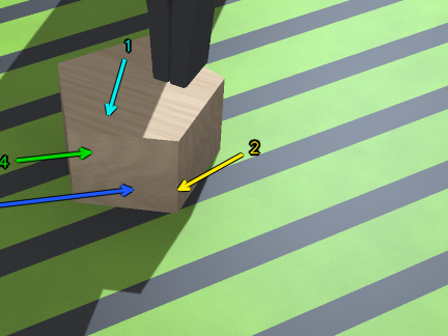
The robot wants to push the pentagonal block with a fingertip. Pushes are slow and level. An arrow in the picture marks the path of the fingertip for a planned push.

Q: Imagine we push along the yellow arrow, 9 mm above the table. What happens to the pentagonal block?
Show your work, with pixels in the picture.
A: The push goes from [241, 154] to [179, 189].
In the picture, it goes mostly left.
The center of mass is at [136, 124]. Projected to the push's height, it's at [136, 144].
The push's line passes below the center of mass.
Pushing left, below the center of mass, turns it clockwise.
Answer: It slides, and turns clockwise by about 15° (seen from above).
